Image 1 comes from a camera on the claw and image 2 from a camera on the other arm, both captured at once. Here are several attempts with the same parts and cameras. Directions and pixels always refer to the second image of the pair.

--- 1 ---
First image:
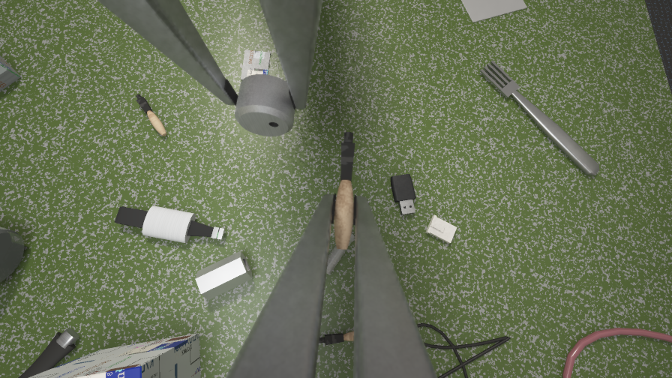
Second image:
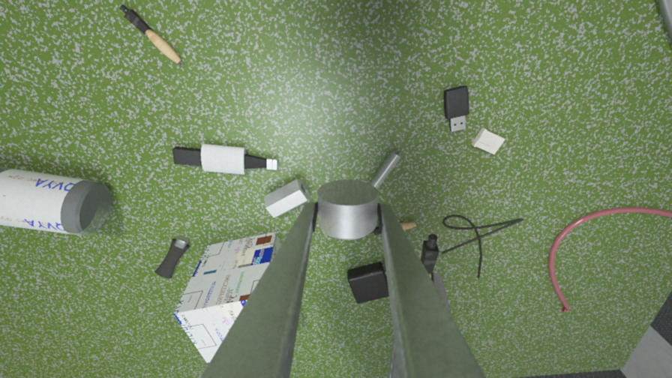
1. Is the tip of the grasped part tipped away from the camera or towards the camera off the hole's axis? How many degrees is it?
9° towards
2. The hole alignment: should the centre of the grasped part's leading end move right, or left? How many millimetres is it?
30.8 mm left
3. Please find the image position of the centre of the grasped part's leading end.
(433, 236)
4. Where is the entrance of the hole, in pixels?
(357, 227)
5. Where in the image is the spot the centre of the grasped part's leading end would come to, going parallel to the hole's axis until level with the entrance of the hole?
(434, 230)

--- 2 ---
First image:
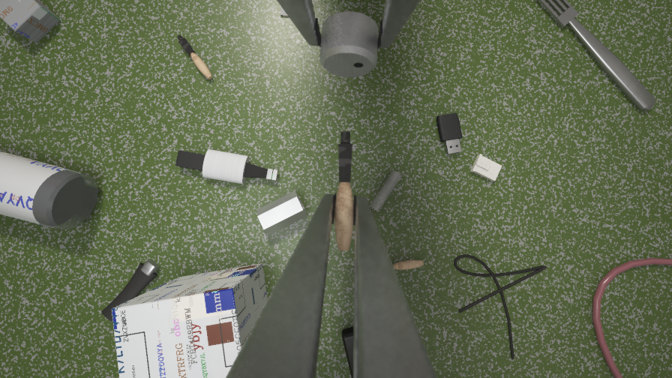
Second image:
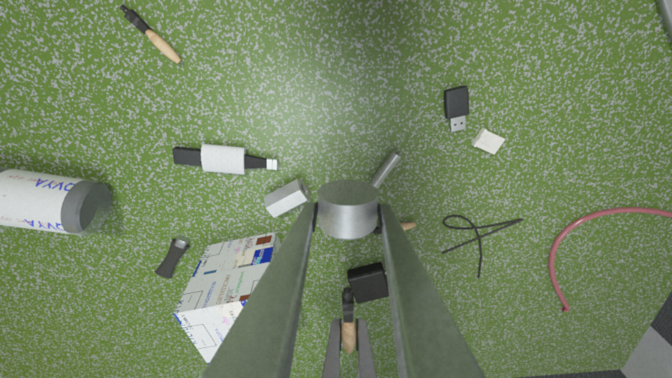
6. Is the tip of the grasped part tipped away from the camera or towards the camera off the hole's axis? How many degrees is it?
7° towards
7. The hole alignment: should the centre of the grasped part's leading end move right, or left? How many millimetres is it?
3.6 mm right
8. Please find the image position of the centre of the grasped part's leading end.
(347, 289)
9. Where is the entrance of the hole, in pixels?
(357, 227)
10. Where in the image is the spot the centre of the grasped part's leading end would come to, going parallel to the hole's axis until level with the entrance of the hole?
(348, 232)

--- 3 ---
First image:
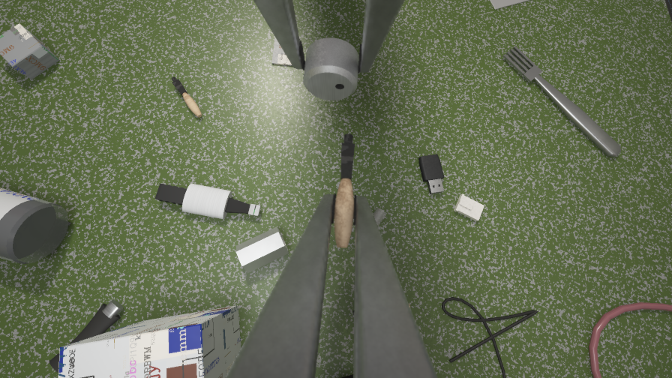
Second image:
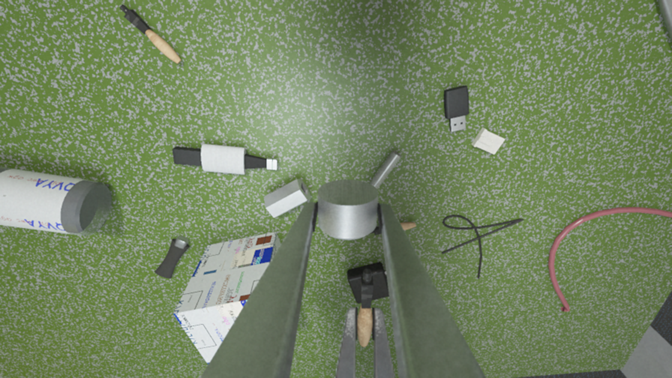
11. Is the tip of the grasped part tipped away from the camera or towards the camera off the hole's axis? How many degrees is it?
0°
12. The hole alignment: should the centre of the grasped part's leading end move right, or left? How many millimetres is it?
5.1 mm left
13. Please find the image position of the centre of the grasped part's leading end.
(367, 271)
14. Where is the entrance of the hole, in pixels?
(357, 227)
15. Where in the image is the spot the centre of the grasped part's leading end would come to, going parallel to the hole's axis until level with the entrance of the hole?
(370, 226)
